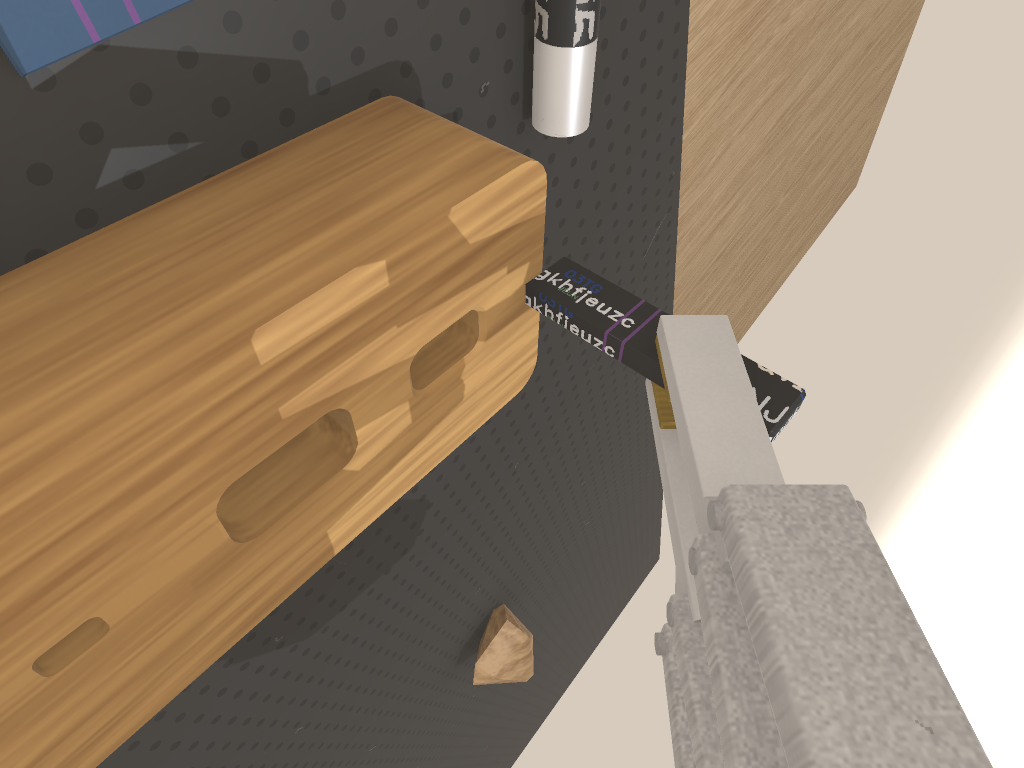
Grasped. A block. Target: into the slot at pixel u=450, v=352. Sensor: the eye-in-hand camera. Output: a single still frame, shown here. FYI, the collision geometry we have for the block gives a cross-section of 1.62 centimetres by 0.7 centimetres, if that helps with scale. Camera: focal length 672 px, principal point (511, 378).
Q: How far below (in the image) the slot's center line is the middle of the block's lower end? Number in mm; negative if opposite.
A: -28.3
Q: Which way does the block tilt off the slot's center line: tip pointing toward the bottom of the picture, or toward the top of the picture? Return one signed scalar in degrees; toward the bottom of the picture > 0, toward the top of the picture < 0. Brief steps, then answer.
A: Tip at (543, 278)
50 mm back along its center line: (705, 373)
If it were straight, that would be at (708, 370)
The difference has a component of 4.4 px toward the bottom of the picture
At about 4.3 px/mm, that's 4.4 / 4.3 = 1.0 mm
Its back end leans asin(1.0 / 50) = 1° that way, so its tip points toward the top of the picture
Final answer: -1
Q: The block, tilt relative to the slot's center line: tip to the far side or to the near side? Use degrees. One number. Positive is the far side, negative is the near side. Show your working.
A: If it were straight, the block would be seen about 63° from end-on
It's seen about 62° from end-on
Its back end leans 63 - 62 = 1° to the near side, so its tip points to the far side
Final answer: 1
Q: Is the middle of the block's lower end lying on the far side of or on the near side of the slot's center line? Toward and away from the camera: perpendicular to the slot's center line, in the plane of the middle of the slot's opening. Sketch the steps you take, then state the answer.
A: Tip at (543, 278), slot at (450, 352)
Gap along the axis ≈ 0.3 mm
Pushed straight in, it lands at (542, 277)
Its miss has a component of 40.0 px to the far side
Scale that way ≈ 1.91 px/mm
Offset = 40.0 / 1.91 = 20.9 mm
Final answer: Far side
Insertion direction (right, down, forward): [-0.76, -0.49, 0.43]
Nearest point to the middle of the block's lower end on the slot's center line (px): (451, 353)
